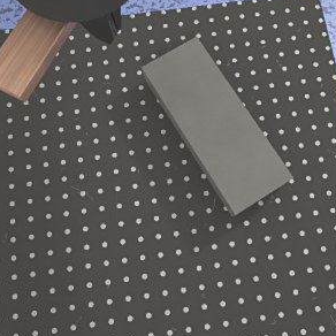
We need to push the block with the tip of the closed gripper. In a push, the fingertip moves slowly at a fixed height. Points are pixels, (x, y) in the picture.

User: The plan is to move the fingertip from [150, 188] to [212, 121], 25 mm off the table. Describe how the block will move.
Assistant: It slides along with almost no turn.
